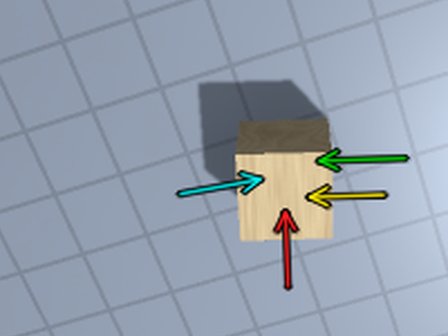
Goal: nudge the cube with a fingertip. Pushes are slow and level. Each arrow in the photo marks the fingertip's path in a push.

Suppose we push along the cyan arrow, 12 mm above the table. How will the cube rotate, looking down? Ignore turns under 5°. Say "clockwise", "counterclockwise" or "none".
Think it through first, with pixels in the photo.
The push goes from (179, 193) to (260, 179).
In the photo, it goes mostly right.
The center of mass is at (285, 178).
The push's line passes through the center of mass.
Pushing right, through the center of mass, slides it with almost no turn.
Answer: none
